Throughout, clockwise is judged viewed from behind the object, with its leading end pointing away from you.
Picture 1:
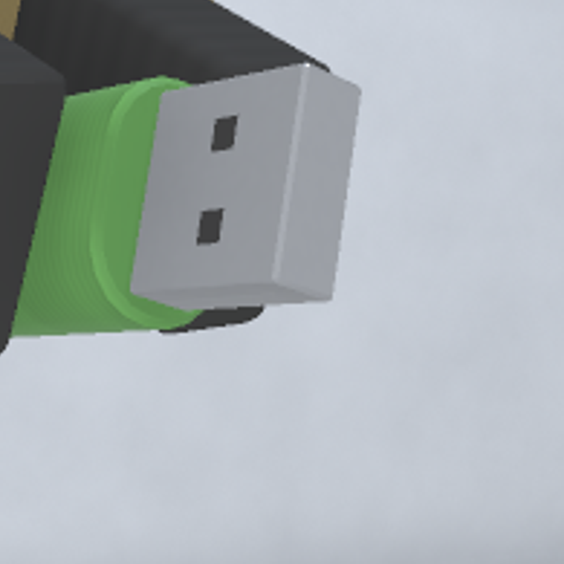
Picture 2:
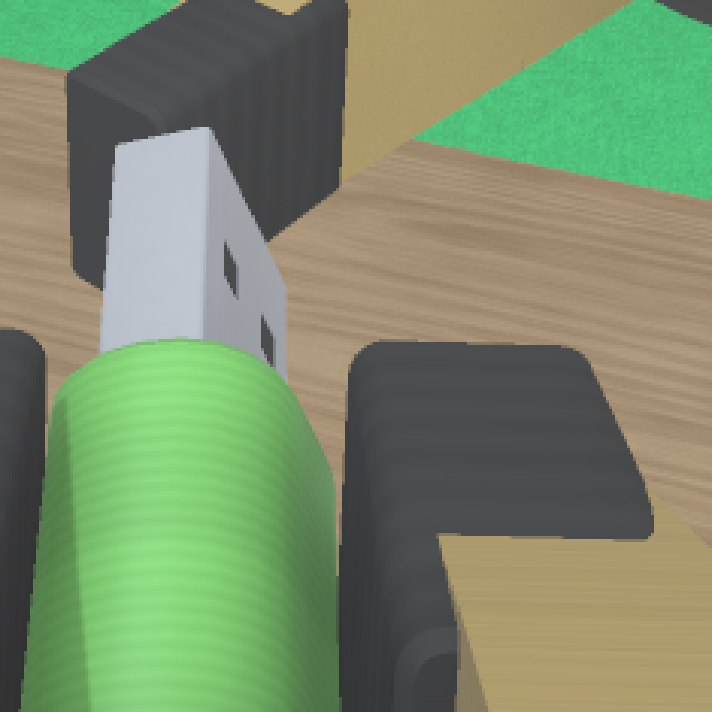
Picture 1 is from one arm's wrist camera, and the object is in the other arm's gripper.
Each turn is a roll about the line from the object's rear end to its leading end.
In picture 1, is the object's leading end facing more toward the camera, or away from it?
toward
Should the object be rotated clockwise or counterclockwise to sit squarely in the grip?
clockwise
